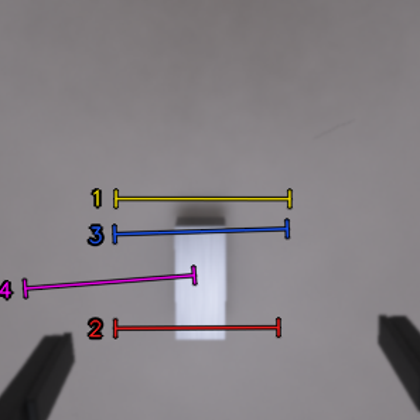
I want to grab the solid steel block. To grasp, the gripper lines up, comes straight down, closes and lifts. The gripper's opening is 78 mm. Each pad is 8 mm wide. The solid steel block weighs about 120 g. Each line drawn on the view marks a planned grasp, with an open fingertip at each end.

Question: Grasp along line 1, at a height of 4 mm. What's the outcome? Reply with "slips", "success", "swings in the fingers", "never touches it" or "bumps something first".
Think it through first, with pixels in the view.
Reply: Open fingertips: (116, 198) and (289, 198)
Way in: clear.
Between the pads: nothing. They close 6 mm to the side of it.
Answer: never touches it
